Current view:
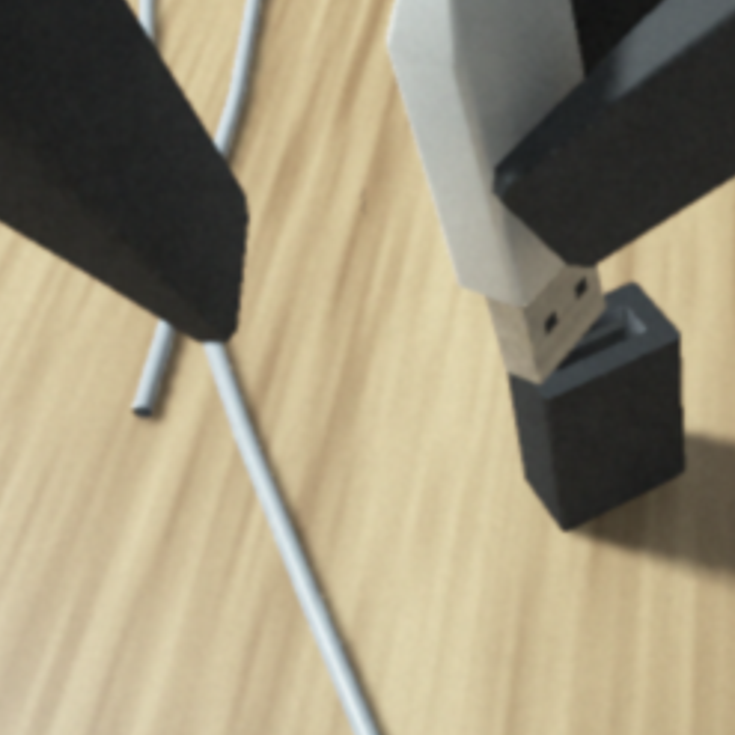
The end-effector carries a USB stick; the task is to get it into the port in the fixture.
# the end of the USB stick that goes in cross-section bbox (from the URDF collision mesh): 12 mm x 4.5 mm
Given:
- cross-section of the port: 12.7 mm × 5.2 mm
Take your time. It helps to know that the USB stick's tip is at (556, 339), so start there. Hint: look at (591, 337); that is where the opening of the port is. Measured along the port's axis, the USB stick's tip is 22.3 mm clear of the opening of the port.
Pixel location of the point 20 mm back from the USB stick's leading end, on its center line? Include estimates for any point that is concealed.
(519, 184)

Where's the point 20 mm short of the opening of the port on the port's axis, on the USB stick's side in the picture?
(579, 213)

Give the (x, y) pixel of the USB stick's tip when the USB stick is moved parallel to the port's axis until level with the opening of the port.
(573, 476)

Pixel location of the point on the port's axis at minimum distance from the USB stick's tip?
(578, 198)

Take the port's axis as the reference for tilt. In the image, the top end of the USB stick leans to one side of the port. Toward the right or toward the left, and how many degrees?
Toward the left, 4.6°

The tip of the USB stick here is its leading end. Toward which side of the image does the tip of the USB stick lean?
Right

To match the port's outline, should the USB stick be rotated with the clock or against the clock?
with

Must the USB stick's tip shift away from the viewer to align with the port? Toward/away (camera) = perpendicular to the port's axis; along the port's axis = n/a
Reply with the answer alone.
yes

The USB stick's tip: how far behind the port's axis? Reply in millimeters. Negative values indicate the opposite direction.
-21

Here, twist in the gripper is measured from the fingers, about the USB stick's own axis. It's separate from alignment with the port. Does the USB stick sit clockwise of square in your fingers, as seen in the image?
No

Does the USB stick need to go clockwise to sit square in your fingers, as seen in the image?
Yes
